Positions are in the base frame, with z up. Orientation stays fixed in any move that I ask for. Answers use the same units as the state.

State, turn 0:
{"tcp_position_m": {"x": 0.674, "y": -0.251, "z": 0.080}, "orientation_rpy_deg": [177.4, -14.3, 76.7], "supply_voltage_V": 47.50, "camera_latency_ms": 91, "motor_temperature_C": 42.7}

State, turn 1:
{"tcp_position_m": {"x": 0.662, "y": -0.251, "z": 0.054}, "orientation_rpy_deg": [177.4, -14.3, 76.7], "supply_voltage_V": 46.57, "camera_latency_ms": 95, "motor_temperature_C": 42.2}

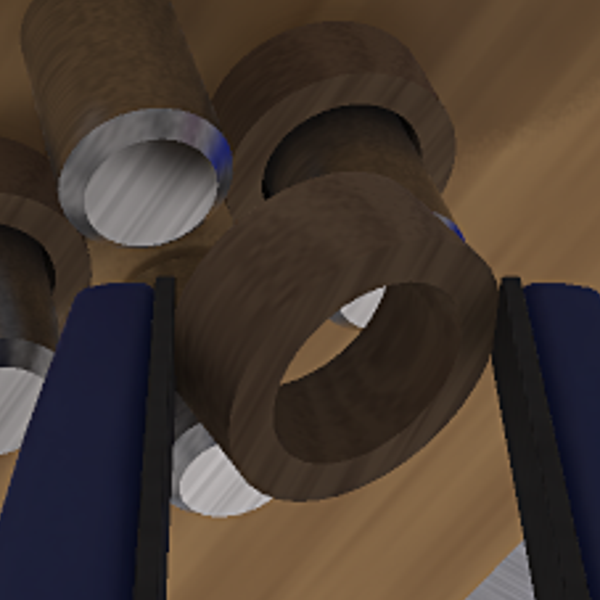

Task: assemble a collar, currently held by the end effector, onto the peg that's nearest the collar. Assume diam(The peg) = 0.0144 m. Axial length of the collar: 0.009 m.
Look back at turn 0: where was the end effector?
{"x": 0.674, "y": -0.251, "z": 0.080}

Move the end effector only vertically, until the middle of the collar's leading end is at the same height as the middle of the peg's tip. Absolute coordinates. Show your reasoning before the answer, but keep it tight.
Now at {"x": 0.662, "y": -0.251, "z": 0.054}
Move by {"x": 0.000, "y": 0.000, "z": -0.014}
x: 0.662 + 0.000 = 0.662
y: -0.251 + 0.000 = -0.251
z: 0.054 - 0.014 = 0.040
=> {"x": 0.662, "y": -0.251, "z": 0.040}
